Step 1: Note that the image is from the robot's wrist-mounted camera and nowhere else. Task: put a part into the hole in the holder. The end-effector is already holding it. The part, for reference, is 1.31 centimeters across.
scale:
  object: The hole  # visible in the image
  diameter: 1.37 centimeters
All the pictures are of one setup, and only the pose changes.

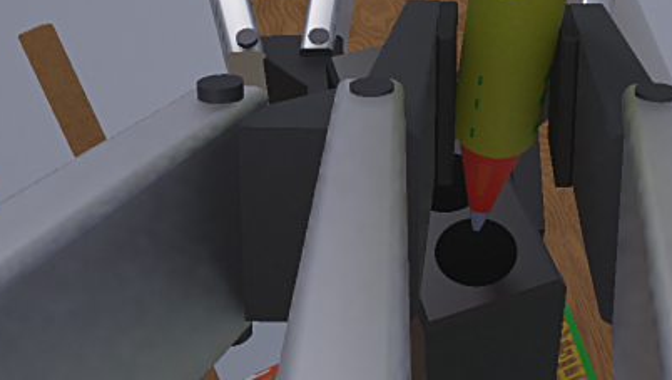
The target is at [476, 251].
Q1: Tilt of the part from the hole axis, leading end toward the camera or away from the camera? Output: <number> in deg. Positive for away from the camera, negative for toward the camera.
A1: 0
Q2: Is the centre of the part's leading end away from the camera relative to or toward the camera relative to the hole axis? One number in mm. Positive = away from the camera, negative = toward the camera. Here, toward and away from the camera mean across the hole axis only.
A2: +2.4
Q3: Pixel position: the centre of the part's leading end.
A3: [476, 227]

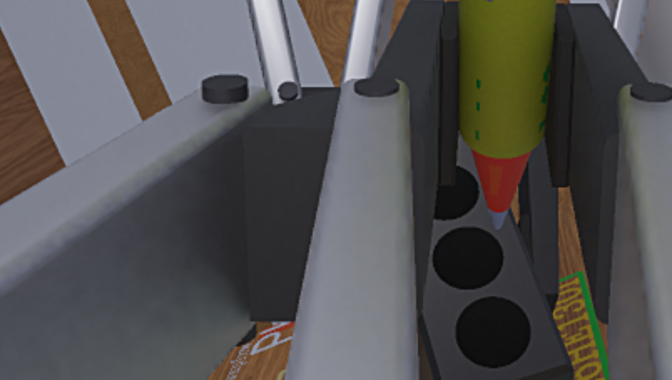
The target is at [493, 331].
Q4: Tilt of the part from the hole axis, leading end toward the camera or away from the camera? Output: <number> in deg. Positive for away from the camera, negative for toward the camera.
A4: -4
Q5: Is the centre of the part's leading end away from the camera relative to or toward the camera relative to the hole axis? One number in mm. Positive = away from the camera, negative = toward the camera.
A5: +4.8
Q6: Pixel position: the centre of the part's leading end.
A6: [497, 226]

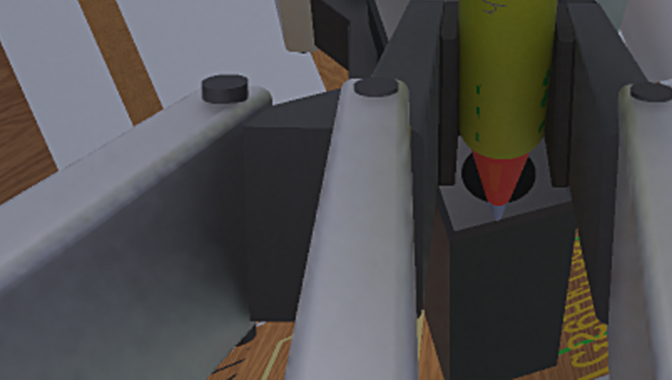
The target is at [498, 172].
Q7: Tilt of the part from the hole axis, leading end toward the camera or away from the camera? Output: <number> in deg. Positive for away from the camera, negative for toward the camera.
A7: +2
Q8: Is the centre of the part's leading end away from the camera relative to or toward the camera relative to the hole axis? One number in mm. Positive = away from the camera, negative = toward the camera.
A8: -14.3
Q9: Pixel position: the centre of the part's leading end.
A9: [497, 217]

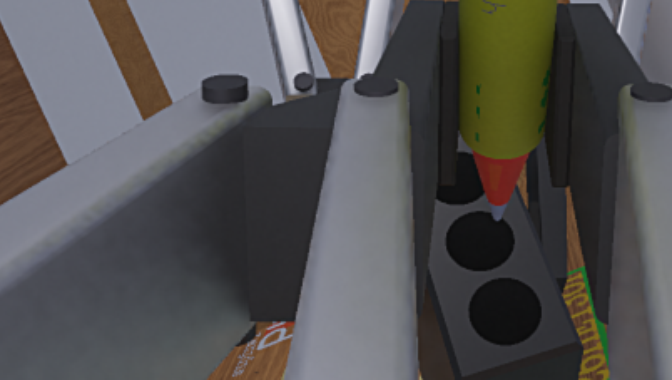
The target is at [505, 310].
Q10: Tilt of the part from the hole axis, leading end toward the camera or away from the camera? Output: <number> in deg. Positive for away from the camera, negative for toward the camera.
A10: 0
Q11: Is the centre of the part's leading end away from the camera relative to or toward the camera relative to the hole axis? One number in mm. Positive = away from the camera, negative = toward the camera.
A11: +1.0
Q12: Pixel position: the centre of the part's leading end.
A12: [497, 217]

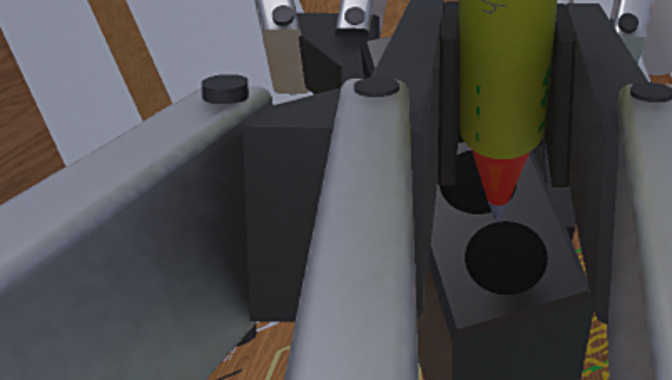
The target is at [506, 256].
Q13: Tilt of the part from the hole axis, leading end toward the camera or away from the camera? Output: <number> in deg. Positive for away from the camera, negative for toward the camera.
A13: 0
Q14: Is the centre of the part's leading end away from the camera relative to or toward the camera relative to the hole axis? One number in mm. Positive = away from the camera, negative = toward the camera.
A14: +6.3
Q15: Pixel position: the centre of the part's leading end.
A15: [497, 217]

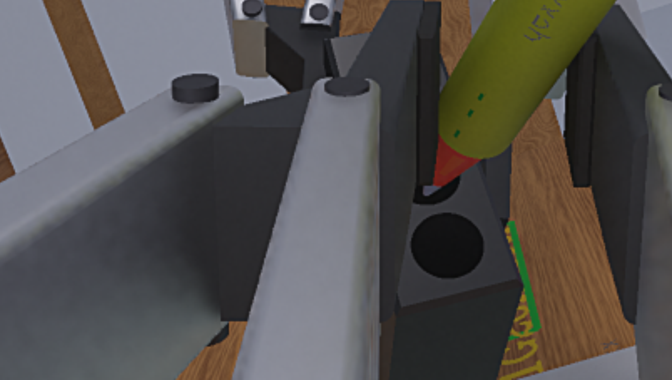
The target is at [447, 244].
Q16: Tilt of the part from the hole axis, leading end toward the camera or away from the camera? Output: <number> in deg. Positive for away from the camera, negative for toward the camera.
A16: +4
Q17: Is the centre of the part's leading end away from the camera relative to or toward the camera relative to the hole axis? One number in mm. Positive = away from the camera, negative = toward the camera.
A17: -2.7
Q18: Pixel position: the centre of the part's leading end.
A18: [426, 192]
